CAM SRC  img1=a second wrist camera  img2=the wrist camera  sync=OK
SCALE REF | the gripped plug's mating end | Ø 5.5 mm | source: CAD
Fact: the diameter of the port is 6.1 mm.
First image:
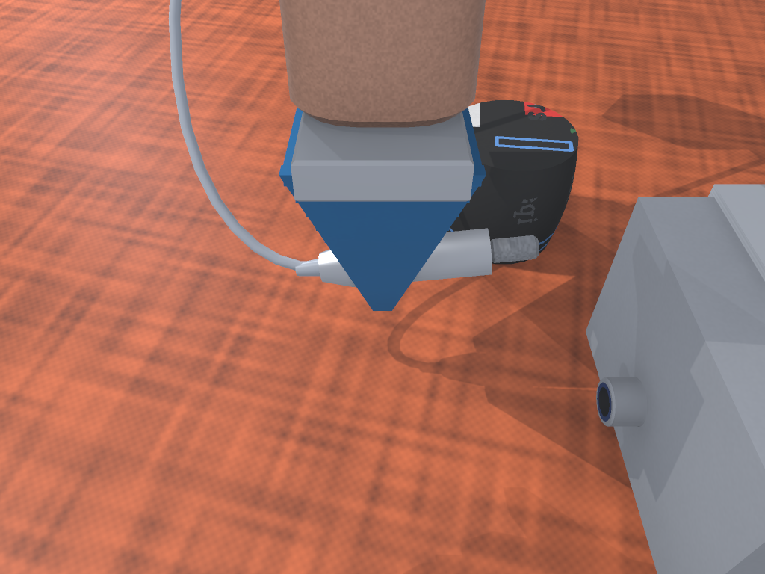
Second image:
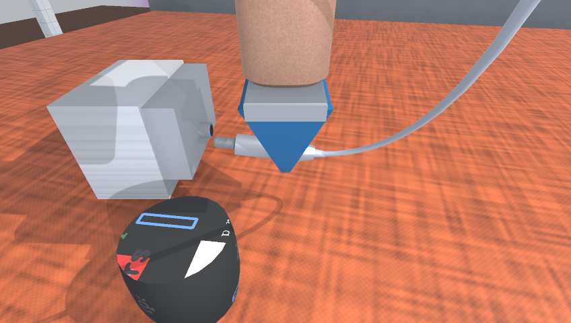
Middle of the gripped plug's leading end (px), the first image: [537, 246]
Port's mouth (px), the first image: [604, 401]
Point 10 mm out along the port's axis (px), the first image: [555, 401]
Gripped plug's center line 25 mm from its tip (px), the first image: [428, 257]
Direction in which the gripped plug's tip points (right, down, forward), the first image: [0.99, -0.09, -0.10]
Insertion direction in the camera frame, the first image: [1.00, 0.00, 0.00]
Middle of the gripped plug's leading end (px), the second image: [214, 141]
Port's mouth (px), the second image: [211, 130]
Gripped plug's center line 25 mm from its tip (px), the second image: [264, 147]
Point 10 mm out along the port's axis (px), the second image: [227, 130]
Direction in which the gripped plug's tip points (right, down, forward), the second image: [-0.99, -0.11, -0.08]
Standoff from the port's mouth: 10.3 mm
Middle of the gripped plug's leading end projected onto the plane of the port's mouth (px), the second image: [193, 141]
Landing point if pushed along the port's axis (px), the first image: [582, 246]
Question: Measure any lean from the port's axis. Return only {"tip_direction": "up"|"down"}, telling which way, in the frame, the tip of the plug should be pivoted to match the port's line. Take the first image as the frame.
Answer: {"tip_direction": "down"}
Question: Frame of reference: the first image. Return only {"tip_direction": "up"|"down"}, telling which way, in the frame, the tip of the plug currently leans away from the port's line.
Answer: {"tip_direction": "up"}
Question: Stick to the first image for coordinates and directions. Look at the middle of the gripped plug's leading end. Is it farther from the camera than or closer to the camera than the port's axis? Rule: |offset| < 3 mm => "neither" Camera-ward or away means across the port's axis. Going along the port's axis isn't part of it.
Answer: Farther
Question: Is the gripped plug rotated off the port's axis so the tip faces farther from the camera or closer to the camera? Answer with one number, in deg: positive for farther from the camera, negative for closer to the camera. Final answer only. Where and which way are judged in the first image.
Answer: -6
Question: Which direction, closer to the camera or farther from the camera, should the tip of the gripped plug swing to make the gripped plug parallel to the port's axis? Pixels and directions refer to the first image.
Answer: Farther
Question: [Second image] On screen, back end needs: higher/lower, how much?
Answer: Higher, 7°
